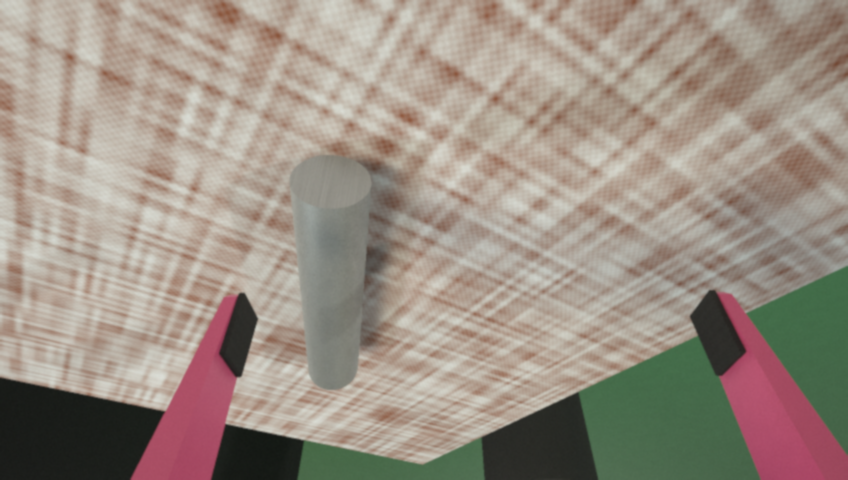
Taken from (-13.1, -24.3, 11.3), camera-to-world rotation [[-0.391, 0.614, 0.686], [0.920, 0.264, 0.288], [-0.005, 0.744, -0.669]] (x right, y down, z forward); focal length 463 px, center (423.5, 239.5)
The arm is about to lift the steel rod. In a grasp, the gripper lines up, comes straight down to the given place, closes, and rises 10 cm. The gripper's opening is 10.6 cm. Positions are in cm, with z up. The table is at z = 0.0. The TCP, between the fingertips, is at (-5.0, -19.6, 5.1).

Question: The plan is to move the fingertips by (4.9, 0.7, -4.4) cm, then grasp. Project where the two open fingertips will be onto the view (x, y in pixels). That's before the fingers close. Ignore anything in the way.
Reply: (282, 280) and (562, 278)

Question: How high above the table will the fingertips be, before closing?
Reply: 0.7 cm

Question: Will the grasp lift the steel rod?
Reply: Yes.

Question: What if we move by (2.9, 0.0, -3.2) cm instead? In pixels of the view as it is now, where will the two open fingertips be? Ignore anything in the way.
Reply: (264, 270) and (588, 268)

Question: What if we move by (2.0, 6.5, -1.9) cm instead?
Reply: (457, 333) and (775, 331)

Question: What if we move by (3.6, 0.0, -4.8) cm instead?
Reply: (272, 244) and (566, 242)

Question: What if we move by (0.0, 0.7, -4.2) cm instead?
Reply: (310, 194) and (660, 191)

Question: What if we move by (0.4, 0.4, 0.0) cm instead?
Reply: (268, 318) and (698, 315)

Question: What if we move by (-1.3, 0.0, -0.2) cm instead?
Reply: (262, 266) and (741, 263)
